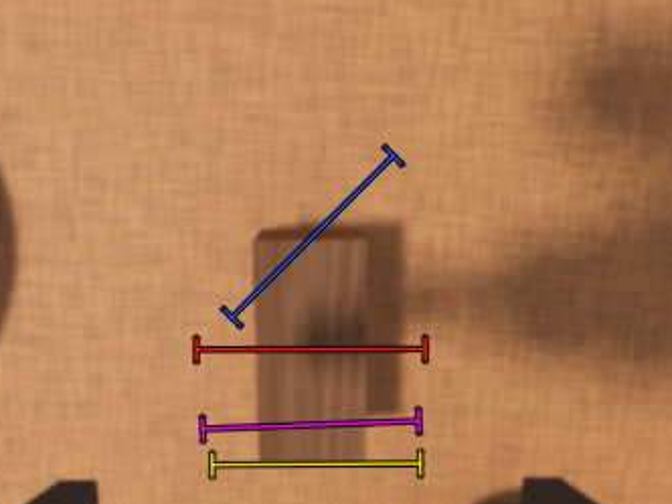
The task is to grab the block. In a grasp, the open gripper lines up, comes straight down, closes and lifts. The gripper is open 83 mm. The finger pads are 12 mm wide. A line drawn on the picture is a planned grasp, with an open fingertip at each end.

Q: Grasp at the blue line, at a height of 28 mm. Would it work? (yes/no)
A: no
